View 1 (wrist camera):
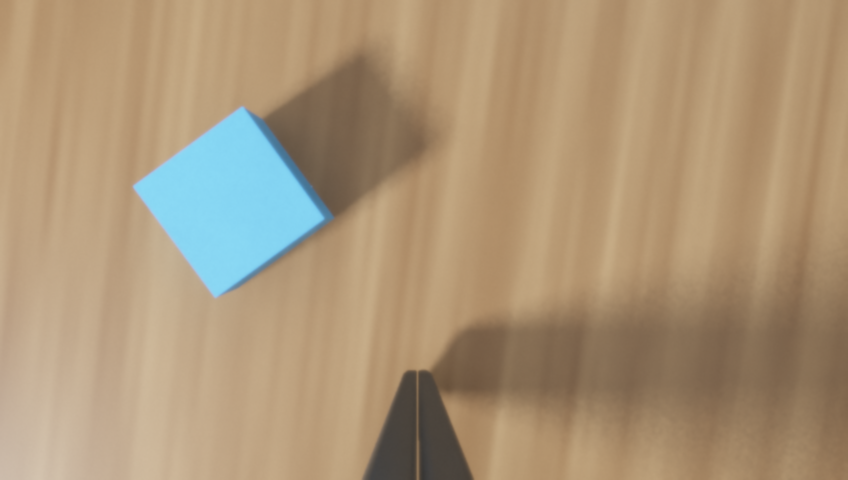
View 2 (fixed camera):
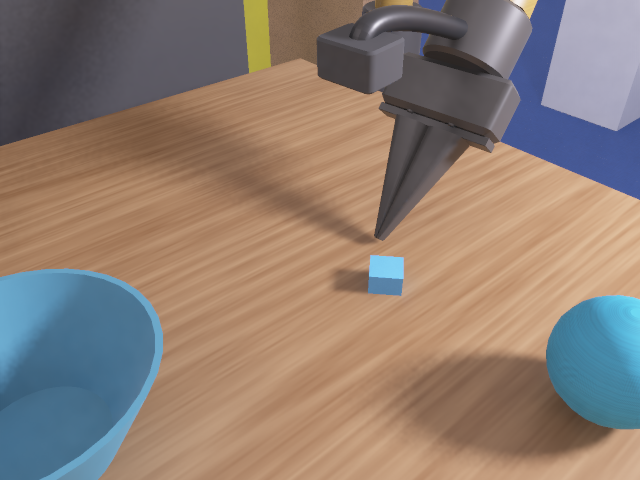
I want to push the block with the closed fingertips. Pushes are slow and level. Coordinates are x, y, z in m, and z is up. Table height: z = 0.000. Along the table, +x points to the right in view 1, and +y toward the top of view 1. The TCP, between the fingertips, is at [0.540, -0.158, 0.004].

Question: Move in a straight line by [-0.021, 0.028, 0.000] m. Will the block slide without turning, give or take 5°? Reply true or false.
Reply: false

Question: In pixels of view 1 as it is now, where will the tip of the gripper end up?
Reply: [295, 223]
